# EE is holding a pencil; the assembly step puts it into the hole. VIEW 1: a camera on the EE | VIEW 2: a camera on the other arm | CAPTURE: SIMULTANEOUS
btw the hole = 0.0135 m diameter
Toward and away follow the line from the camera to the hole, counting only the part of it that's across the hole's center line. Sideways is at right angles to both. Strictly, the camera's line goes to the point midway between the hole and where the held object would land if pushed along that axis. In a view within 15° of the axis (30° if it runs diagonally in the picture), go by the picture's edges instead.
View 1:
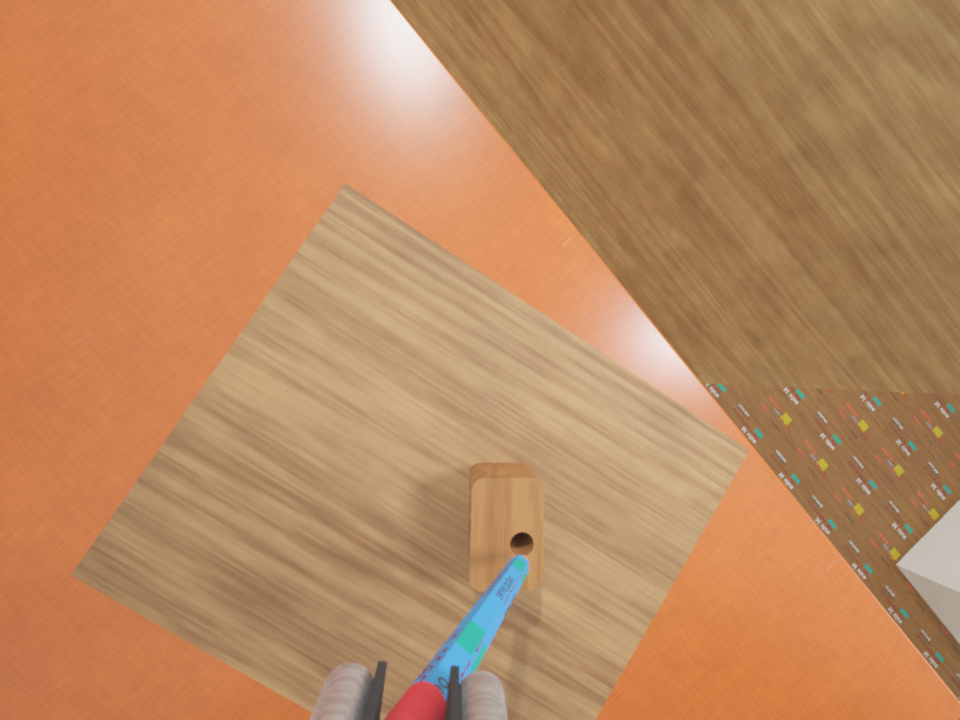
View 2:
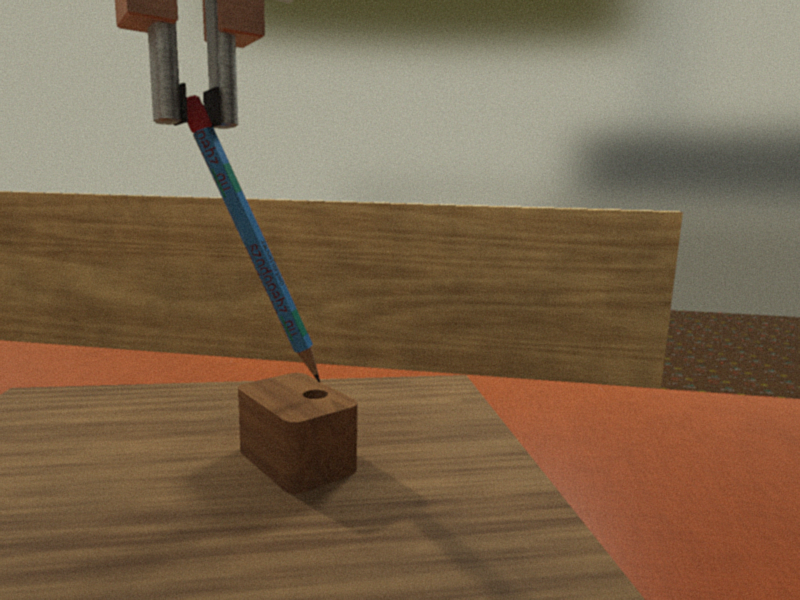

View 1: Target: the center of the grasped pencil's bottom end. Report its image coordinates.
[525, 555]
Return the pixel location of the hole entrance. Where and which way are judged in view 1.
[521, 544]
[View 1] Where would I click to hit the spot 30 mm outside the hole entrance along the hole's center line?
[532, 572]
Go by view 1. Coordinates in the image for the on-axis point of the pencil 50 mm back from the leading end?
[507, 583]
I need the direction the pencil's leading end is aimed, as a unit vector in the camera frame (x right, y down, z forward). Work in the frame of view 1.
[0.25, 0.25, 0.94]
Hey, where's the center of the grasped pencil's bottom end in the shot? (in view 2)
[319, 382]
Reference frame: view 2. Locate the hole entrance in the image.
[315, 394]
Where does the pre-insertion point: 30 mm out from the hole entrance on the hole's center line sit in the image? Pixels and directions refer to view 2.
[314, 339]
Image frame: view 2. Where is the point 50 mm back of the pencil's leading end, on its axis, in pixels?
[279, 295]
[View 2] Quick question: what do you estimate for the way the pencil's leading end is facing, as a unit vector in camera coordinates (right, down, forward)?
[0.37, 0.90, 0.23]
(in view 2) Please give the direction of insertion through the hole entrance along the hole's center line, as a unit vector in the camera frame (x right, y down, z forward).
[-0.03, 0.98, 0.20]
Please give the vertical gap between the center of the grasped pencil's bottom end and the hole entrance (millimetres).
7 mm
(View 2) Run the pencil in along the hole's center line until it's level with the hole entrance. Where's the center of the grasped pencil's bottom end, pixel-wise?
[319, 395]
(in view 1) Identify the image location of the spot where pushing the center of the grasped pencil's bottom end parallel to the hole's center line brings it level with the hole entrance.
[523, 549]
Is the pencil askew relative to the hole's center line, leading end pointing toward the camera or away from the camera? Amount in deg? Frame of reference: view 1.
away, 19.5 degrees
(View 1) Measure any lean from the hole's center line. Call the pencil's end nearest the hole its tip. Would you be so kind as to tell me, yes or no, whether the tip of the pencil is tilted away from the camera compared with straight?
Yes
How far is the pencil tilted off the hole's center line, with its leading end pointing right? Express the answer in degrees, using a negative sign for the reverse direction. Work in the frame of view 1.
+12.8
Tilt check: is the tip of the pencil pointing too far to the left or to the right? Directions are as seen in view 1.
right
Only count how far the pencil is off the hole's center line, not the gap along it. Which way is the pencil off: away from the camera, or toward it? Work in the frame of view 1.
away
